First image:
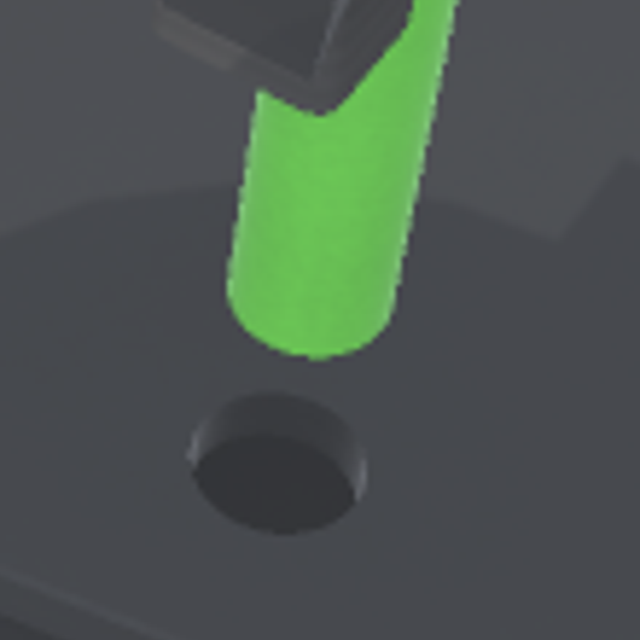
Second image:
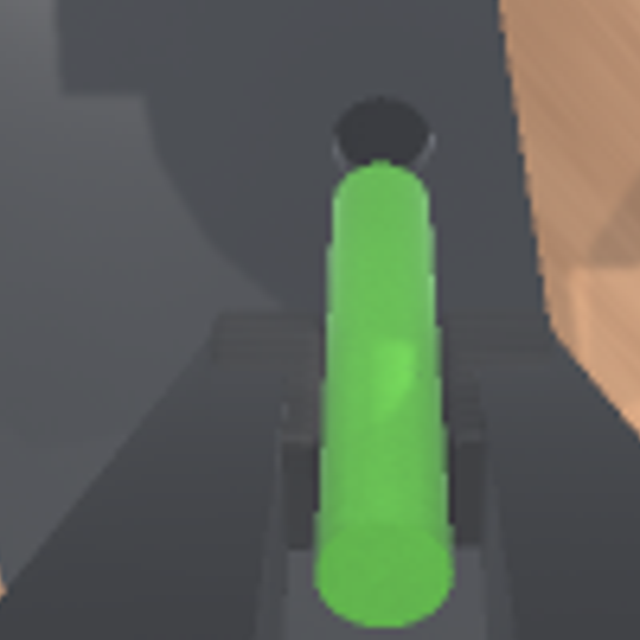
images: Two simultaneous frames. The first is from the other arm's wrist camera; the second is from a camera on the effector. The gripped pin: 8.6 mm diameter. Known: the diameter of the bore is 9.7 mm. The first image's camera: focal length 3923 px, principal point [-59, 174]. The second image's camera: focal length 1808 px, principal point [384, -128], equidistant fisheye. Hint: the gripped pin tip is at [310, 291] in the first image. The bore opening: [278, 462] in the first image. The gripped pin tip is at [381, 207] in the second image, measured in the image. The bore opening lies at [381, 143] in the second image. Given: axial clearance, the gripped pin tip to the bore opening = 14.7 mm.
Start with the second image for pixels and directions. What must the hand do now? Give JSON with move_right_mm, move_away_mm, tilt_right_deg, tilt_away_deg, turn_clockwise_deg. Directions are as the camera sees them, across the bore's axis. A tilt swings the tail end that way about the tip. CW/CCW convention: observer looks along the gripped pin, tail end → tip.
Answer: {"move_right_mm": 0.1, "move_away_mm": 0.0, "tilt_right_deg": 0, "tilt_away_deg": 0, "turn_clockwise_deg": 0}
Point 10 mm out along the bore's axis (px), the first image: [298, 349]
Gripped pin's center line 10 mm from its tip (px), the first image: [333, 165]
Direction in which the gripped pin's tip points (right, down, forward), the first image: [-0.05, 0.65, 0.75]
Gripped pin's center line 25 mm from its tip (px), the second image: [382, 344]
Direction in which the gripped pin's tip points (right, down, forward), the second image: [0.00, -0.25, 0.97]
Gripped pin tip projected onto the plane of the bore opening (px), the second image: [380, 143]
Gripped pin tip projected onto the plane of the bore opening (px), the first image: [279, 460]
